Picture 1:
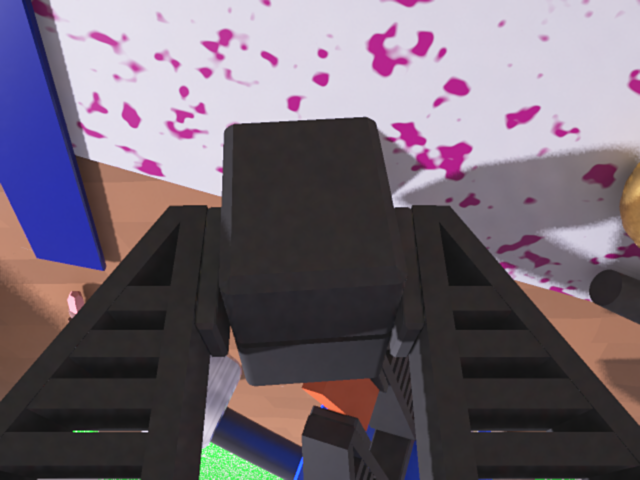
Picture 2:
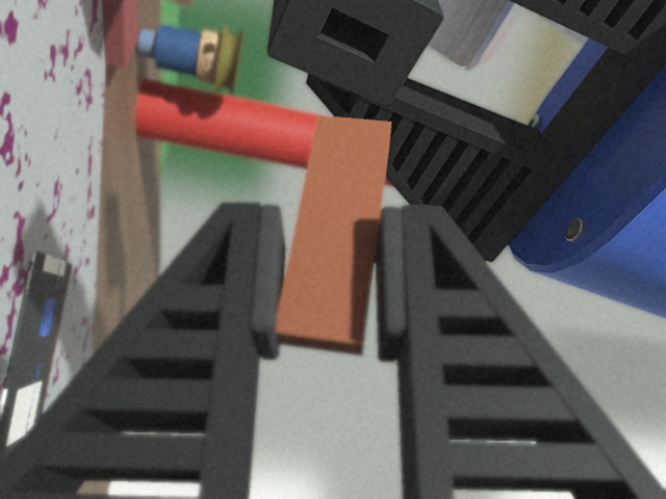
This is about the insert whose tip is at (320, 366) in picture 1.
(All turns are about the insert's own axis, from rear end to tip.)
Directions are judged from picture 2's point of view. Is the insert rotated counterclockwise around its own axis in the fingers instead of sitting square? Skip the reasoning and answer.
yes
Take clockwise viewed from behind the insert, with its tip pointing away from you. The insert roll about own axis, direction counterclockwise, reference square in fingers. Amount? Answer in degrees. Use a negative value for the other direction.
+3
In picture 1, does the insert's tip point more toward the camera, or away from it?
toward
